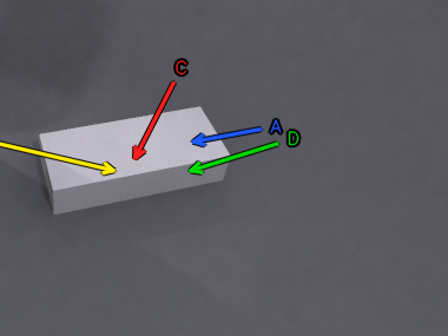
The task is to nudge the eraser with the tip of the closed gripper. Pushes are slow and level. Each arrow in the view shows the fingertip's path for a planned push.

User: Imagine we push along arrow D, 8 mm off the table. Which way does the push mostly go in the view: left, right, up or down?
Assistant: left

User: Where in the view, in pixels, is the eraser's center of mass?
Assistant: (131, 157)

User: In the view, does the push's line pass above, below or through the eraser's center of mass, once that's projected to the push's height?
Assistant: Below it

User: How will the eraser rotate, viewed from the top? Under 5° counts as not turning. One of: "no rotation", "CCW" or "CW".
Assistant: CW
